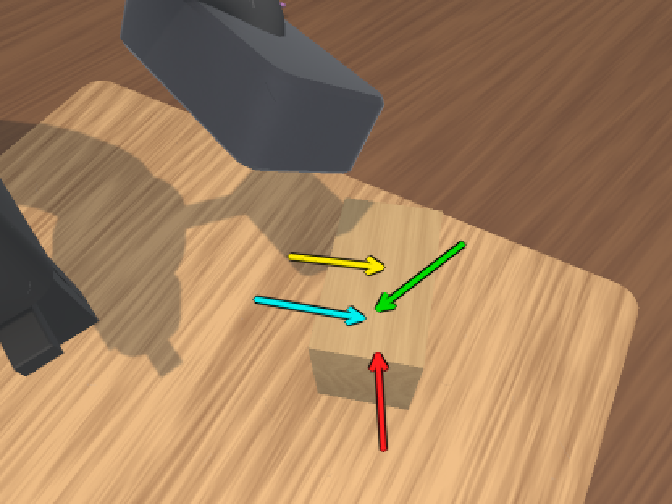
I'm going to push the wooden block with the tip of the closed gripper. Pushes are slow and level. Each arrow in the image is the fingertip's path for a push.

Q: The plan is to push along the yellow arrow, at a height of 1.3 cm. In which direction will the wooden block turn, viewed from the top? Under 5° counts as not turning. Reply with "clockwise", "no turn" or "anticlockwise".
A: clockwise

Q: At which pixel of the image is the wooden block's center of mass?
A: (377, 306)

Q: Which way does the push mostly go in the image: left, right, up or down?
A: right

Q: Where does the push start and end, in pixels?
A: From (290, 256) to (381, 267)
